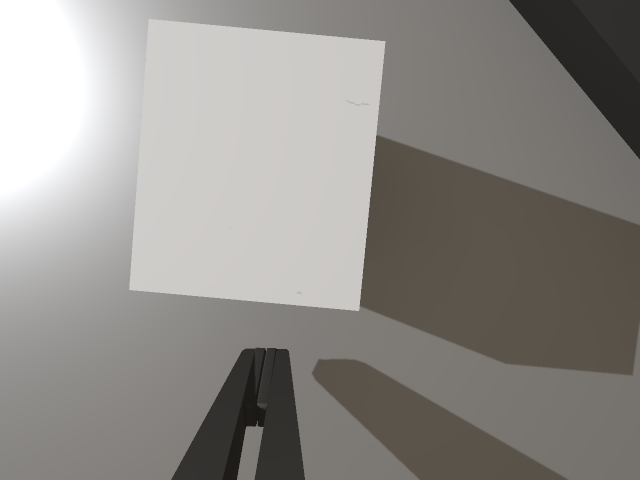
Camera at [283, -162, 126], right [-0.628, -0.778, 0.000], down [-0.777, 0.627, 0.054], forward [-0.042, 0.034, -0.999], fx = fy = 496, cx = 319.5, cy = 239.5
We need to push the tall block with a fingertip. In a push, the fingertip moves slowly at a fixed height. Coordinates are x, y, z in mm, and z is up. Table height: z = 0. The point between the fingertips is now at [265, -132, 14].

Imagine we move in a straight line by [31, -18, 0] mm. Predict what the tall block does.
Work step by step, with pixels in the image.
The push goes from [266, 357] to [240, 201].
In the image, it goes mostly up.
The center of mass is at [276, 182]. Projected to the push's height, it's at [283, 186].
The push's line passes left of the center of mass.
Pushing up, left of the center of mass, turns it clockwise.
Answer: It slides, and turns clockwise by about 15° (seen from above).

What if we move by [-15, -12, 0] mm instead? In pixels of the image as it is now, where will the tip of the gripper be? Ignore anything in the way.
[346, 374]

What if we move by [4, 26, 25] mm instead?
[127, 471]

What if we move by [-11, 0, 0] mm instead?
[297, 394]

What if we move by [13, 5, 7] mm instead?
[207, 333]
